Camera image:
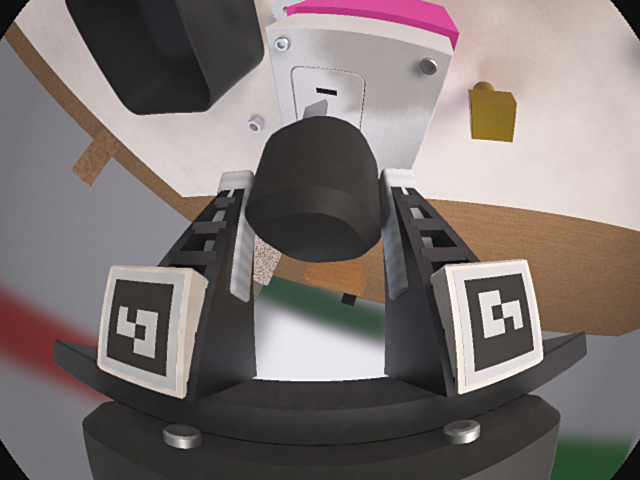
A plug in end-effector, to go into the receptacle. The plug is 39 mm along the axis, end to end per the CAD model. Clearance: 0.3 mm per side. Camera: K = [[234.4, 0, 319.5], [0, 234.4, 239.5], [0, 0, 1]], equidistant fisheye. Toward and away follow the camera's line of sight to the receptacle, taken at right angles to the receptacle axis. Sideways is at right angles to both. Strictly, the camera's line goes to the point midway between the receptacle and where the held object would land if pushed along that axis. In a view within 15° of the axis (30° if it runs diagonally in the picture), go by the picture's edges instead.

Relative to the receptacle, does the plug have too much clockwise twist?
No.

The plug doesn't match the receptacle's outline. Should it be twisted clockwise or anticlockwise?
clockwise

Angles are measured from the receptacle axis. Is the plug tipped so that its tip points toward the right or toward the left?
Its tip points toward the left.

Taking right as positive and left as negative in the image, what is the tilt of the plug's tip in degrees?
-13°

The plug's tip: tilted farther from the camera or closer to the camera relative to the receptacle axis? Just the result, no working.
Farther

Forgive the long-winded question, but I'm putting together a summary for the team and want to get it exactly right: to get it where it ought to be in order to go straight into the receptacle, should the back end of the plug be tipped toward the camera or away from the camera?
Away

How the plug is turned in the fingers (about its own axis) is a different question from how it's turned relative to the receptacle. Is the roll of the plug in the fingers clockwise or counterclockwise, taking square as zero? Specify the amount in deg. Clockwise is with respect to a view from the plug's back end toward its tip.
28° counterclockwise

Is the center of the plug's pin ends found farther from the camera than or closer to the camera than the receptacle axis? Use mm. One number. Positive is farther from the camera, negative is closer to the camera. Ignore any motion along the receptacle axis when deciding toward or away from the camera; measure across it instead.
-3.7

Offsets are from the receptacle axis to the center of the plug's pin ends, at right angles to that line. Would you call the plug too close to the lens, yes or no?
Yes

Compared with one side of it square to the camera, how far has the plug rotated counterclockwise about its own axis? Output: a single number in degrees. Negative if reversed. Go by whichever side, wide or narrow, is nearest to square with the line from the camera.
32

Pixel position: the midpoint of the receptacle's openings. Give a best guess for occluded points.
[326, 107]

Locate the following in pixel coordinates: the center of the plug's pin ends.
[327, 120]

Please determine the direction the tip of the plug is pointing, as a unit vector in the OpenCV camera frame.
[0.09, -0.90, 0.42]

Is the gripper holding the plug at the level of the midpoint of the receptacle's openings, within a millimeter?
No

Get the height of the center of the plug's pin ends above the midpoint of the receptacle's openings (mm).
9.9

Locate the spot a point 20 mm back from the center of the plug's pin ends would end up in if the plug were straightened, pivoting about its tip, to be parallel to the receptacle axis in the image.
[299, 168]

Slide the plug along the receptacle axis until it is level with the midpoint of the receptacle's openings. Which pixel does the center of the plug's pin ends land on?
[337, 103]

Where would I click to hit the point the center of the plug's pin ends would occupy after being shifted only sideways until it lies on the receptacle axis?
[315, 124]
